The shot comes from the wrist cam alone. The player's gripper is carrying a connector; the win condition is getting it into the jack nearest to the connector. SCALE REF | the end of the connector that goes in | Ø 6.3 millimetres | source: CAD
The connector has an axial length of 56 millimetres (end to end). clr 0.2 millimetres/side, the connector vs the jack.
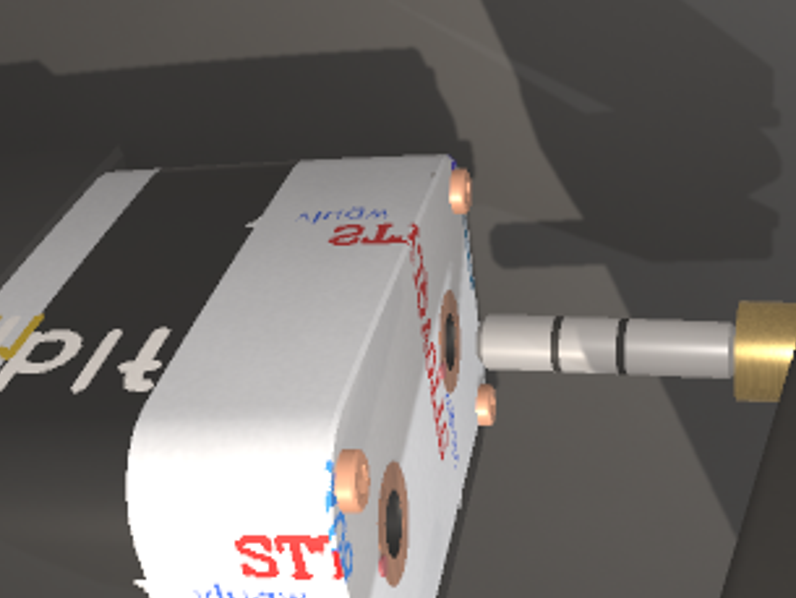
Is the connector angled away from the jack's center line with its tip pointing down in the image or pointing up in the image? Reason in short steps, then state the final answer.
Tip at [481, 341]
30 mm back along its center line: [738, 350]
If it were straight, that would be at [740, 338]
The difference has a component of 12.3 px down in the image
At about 8.81 px/mm, that's 12.3 / 8.81 = 1.4 mm
Its tail end leans asin(1.4 / 30) = 3° that way, so its tip points up in the image
Answer: up

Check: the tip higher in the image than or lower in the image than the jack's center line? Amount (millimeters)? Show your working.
Tip at [481, 341], jack at [449, 341]
Gap along the axis ≈ 3.7 mm
Pushed straight in, it lands at [449, 341]
Its miss has a component of 0.0 px down in the image
Scale that way ≈ 8.58 px/mm
Offset = 0.0 / 8.58 = 0.0 mm
Answer: 0.0 mm

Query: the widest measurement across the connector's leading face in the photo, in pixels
38

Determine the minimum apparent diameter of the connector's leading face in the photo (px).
10

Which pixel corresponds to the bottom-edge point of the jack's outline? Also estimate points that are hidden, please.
[450, 370]

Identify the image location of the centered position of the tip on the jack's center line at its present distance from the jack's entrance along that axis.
[481, 341]

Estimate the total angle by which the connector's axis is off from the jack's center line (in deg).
6
